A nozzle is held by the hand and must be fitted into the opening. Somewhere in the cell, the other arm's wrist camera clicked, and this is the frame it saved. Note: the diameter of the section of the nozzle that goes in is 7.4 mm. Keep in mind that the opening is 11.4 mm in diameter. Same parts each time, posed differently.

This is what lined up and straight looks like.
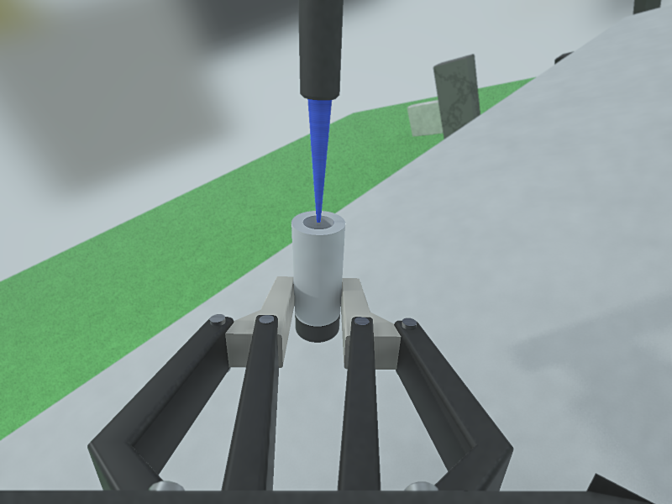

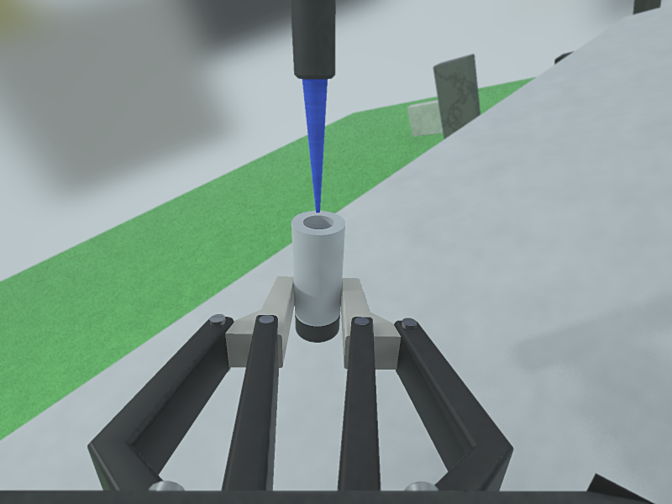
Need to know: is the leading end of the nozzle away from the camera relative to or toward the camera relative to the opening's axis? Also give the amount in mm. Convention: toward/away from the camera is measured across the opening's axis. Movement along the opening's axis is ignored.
Toward, 3.0 mm

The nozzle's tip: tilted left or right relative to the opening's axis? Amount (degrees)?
Right, 2°

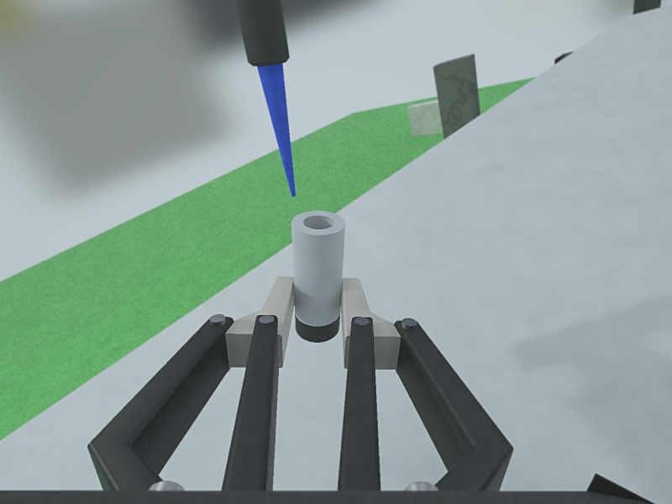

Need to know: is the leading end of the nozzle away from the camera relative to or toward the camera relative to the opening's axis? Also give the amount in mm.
Away, 2.9 mm

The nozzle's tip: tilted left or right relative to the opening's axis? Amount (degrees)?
Right, 8°

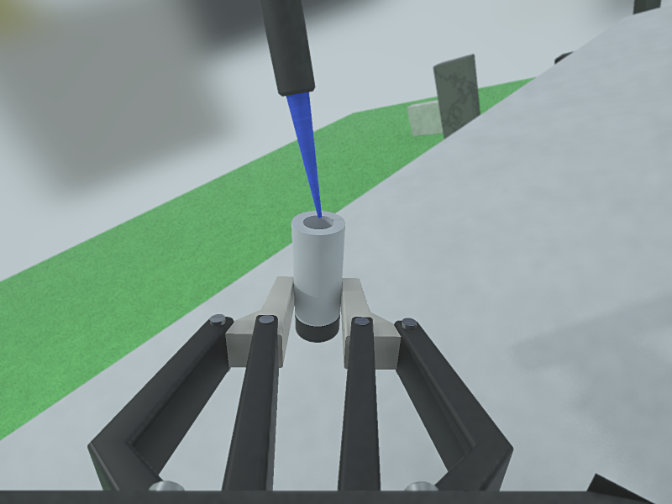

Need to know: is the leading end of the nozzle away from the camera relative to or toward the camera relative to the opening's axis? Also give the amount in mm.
Away, 1.5 mm

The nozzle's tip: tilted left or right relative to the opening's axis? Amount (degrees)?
Right, 10°

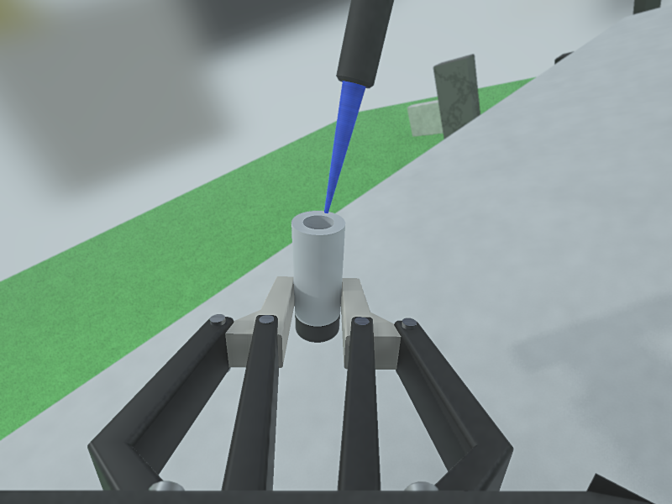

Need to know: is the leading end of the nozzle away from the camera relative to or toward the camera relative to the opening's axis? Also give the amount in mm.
Toward, 2.8 mm

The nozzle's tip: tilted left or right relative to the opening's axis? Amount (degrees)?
Left, 11°
